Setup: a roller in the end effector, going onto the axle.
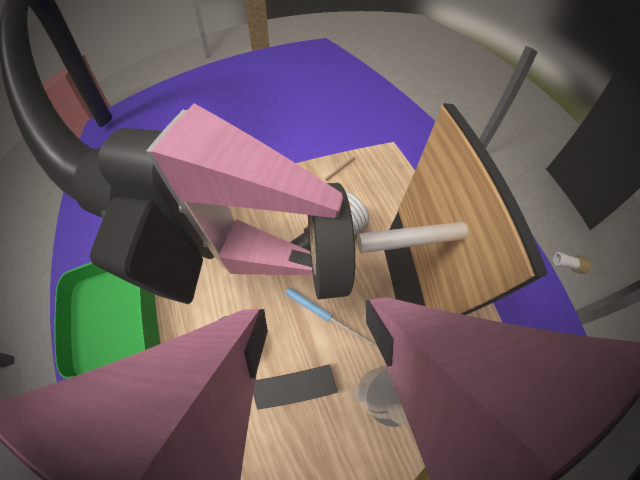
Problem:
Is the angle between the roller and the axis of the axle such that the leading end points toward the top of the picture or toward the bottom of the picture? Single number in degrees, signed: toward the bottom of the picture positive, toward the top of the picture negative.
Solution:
1.7

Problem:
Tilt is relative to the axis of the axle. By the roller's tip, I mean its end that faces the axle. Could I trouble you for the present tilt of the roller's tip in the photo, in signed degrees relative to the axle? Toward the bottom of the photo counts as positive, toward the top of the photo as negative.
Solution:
+1.7°

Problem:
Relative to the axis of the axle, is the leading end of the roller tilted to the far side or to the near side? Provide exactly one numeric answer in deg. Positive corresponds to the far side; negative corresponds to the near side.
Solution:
1.7

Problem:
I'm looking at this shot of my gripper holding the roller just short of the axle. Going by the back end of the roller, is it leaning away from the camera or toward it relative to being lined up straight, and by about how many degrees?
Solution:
Toward the camera, 1.7°

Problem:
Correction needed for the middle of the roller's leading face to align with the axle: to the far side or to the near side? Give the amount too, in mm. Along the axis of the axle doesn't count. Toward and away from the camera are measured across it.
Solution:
Can't tell exactly from this view: somewhere between 3 mm to the near side and 7 mm to the far side. I'd look again from closer, or from another side.
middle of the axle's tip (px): (359, 243)
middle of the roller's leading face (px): (342, 239)
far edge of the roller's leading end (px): (333, 241)
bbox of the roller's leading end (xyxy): [332, 182, 355, 295]
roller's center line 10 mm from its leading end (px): (320, 241)
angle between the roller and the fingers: 21.6 deg
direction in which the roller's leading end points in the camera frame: [0.99, -0.08, 0.11]

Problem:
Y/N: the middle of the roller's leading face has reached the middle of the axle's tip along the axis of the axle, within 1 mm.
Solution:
no
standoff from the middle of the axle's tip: 9 mm
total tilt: 2.4 deg
